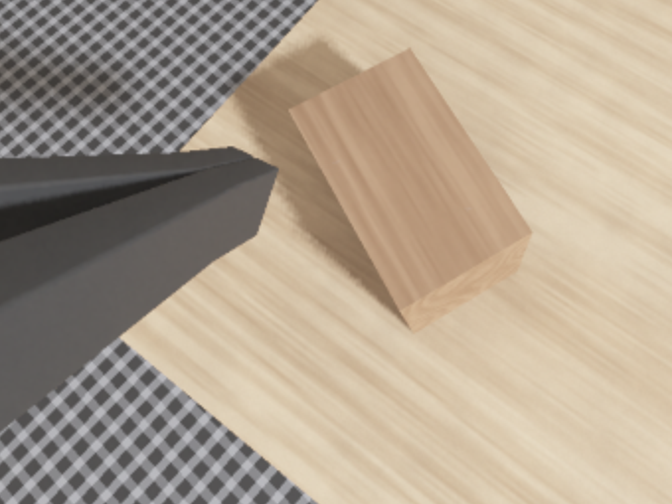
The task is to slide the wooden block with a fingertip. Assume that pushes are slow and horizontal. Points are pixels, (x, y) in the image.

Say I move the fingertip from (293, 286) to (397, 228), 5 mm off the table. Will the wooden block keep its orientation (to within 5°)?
Yes
